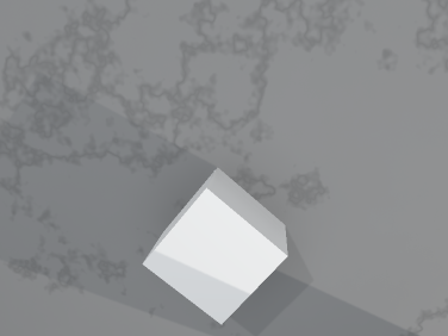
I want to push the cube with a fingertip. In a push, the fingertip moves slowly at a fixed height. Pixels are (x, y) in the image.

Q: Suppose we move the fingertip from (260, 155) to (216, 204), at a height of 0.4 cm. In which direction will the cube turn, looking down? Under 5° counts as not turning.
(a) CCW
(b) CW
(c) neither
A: a
